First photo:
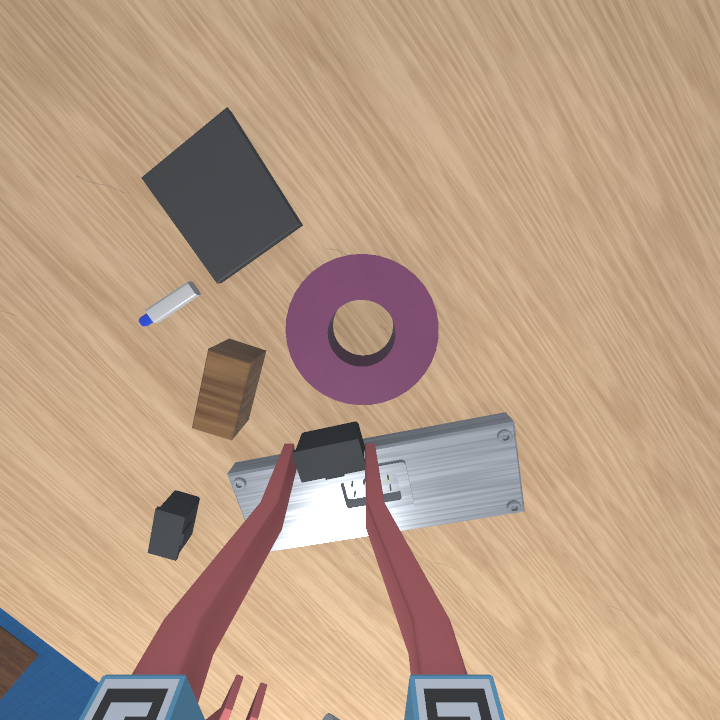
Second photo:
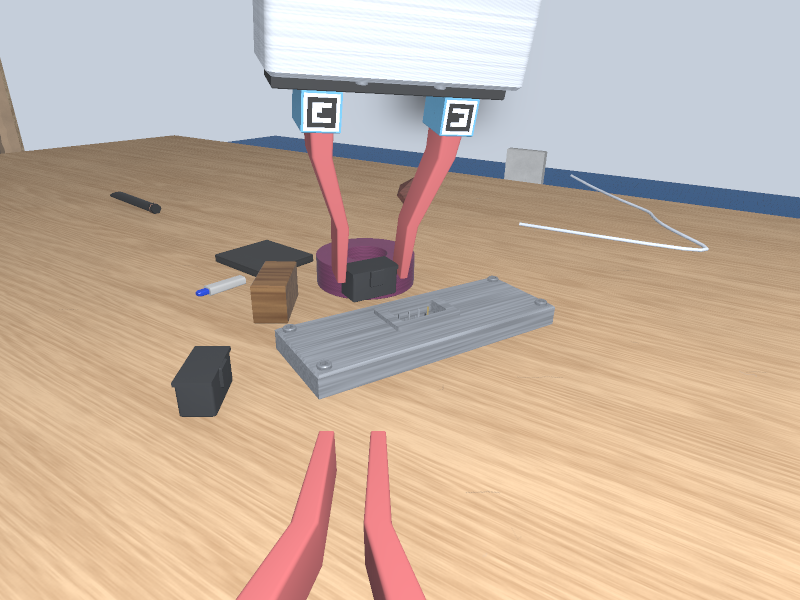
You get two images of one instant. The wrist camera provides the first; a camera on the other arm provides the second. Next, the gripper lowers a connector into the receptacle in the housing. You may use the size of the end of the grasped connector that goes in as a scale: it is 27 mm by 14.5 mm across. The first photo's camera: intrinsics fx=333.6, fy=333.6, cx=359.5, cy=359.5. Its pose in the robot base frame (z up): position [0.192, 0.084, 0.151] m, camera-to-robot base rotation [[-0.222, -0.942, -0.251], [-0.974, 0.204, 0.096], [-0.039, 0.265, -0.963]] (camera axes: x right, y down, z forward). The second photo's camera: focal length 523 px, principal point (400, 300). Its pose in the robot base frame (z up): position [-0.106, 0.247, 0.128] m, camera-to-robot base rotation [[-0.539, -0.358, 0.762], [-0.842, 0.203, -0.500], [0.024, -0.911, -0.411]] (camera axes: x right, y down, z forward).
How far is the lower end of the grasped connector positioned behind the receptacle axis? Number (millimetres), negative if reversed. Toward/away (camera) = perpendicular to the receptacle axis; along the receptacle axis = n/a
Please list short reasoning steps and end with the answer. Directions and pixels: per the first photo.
The first photo: leading end at (333, 440), receptacle at (371, 491)
The second photo: leading end at (368, 292), receptacle at (417, 309)
Let g be the gap along the axis, d the offset away from the first photo's camera, and s the offset to the right in the first photo
s ≈ -20.3 mm
In the first photo it looks -21.3 mm out along the axis: 0.6 g + 0.8 d + 0.08 s = -21.3
In the second photo it looks 8.3 mm out along the axis: 0.9 g - 0.41 d + 0.12 s = 8.3
Solving: g = 0.5 mm, d = -25.0 mm
Answer: -25.0
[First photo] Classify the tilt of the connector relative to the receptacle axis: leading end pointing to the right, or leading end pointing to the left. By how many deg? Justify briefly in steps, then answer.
Leading end at (333, 440)
10 mm back along its center line: (330, 452)
If it were straight, that would be at (330, 451)
The difference has a component of 0.5 px to the right
At about 2.32 px/mm, that's 0.5 / 2.32 = 0.2 mm
Its rear end leans asin(0.2 / 10) = 1° that way, so its leading end points to the left
Answer: left, 1°
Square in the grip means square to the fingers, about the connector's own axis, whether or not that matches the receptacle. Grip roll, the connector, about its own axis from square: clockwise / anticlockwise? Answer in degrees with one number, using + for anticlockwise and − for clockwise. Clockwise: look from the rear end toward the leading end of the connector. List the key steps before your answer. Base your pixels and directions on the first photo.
Across its leading end, its midline runs from (305, 446) to (361, 434)
Square in the fingers, that would run from (303, 439) to (362, 440)
So it's rolled about 14° anticlockwise
Answer: 14
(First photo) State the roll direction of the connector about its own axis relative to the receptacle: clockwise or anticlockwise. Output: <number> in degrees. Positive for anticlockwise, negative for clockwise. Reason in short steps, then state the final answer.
Across its leading end, its midline runs from (305, 446) to (361, 434)
Matched to the receptacle, that would run from (304, 445) to (361, 434)
So it's rolled about 1° anticlockwise
Answer: 1
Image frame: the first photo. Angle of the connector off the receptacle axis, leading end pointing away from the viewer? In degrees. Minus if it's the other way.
-2
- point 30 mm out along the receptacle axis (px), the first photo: (370, 540)
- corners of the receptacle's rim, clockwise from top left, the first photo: (340, 482), (396, 473), (402, 499), (347, 508)
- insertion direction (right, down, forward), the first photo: [0.04, -0.27, 0.96]
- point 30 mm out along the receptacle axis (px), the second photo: (419, 254)
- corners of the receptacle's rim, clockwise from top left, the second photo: (386, 310), (430, 299), (447, 309), (402, 321)
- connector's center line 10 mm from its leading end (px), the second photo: (369, 275)
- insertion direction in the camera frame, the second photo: [-0.02, 0.91, 0.41]
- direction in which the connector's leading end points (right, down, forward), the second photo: [-0.05, 0.90, 0.44]
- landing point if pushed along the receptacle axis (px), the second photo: (368, 293)
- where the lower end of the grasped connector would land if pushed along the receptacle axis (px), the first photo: (333, 439)
